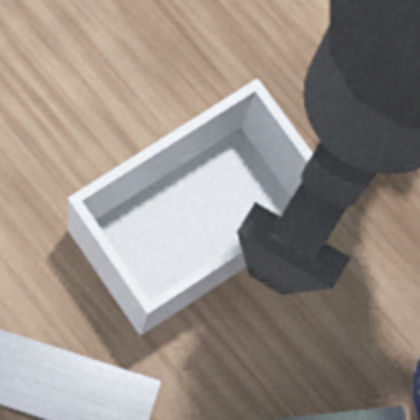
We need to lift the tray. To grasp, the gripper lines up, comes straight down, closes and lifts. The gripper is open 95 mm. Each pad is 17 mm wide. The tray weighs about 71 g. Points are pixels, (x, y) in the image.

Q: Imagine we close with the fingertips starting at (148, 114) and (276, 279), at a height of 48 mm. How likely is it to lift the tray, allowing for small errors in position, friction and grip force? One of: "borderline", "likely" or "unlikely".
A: borderline
